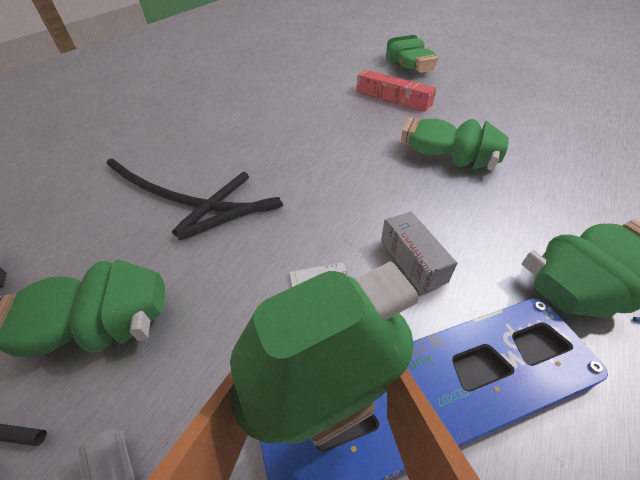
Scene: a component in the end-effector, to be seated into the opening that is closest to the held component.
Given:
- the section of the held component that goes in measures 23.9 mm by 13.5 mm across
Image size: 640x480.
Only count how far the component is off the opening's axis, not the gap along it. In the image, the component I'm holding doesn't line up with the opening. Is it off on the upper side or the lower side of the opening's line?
lower

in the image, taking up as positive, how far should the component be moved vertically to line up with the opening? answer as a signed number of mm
+1.1 mm

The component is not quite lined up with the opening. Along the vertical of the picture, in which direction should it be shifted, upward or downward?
Upward

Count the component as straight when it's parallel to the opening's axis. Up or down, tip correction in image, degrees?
Down 2°

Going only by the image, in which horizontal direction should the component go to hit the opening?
Rightward

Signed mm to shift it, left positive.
-2.4 mm

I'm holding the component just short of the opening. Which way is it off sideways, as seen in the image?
Left.

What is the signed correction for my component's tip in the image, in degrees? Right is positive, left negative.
-5°

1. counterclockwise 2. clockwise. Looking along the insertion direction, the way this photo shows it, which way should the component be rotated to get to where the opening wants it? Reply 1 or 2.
2

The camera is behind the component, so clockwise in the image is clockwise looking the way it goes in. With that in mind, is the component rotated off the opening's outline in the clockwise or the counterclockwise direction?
It's rotated off in the counterclockwise direction.
